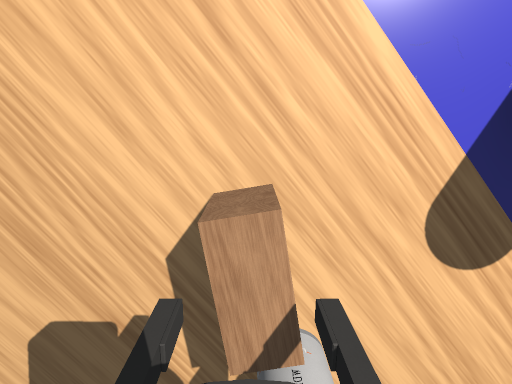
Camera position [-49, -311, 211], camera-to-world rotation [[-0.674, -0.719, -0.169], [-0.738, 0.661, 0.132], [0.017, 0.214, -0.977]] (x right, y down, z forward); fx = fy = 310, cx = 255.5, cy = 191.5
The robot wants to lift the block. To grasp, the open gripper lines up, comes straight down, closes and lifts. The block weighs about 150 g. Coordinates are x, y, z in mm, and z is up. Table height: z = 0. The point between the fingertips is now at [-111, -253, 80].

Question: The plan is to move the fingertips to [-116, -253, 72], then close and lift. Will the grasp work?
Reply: No.

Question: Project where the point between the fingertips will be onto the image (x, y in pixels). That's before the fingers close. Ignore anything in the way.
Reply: [255, 305]

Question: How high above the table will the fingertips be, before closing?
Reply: 72 mm

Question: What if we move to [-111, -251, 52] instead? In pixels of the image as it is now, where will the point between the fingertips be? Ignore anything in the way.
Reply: [246, 282]

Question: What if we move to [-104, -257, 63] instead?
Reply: [245, 276]
